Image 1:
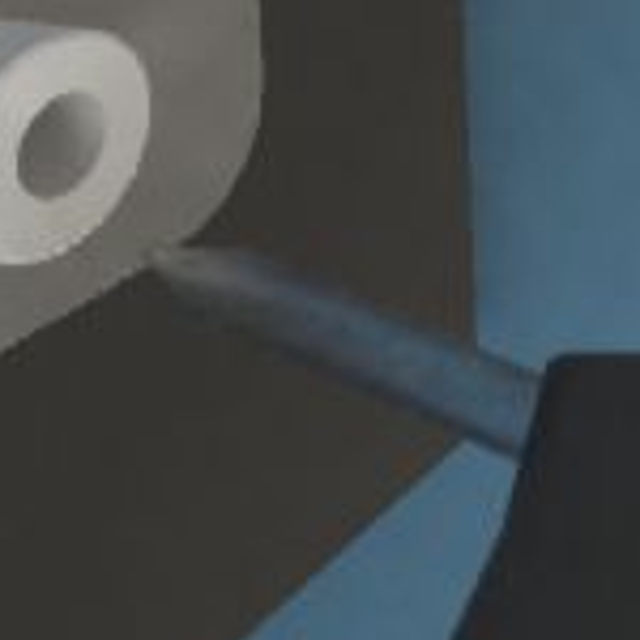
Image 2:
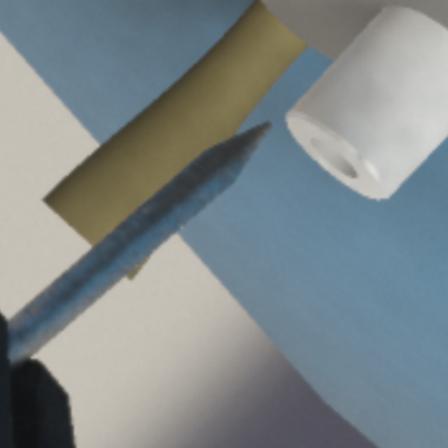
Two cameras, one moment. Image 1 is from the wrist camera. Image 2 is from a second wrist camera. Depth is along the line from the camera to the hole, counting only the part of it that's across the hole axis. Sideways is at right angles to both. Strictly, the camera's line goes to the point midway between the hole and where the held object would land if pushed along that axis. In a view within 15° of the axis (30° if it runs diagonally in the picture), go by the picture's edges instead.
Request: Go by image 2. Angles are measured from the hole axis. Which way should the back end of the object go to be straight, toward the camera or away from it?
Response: Away from the camera, by 10°.

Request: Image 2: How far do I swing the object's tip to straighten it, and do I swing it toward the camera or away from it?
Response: 10°, toward the camera

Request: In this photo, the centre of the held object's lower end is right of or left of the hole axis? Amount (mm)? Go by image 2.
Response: Left, 7.0 mm

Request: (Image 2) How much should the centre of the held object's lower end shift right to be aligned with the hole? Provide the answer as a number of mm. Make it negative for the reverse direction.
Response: 7.0

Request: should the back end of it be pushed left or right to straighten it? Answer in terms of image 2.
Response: right

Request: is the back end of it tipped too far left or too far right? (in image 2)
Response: left

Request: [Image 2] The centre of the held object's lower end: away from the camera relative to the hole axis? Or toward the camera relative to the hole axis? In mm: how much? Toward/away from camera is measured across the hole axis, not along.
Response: Toward, 4.7 mm
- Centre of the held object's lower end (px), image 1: (145, 251)
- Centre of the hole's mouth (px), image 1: (62, 144)
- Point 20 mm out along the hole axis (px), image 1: (326, 181)
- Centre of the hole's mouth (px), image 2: (334, 158)
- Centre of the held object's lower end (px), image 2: (269, 123)
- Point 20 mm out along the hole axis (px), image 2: (195, 306)
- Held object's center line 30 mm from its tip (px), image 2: (34, 326)
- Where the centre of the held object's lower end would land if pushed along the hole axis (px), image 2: (288, 103)
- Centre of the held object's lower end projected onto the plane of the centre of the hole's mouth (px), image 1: (115, 246)

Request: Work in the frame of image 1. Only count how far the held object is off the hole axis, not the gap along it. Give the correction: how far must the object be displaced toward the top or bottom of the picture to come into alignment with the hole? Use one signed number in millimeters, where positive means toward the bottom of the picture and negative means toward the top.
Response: -4.9 mm

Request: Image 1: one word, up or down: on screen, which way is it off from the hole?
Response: down

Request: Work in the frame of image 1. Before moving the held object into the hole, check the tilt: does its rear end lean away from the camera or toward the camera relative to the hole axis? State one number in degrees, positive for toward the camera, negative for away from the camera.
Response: -6

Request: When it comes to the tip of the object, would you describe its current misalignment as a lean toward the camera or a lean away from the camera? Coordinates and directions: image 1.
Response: Toward
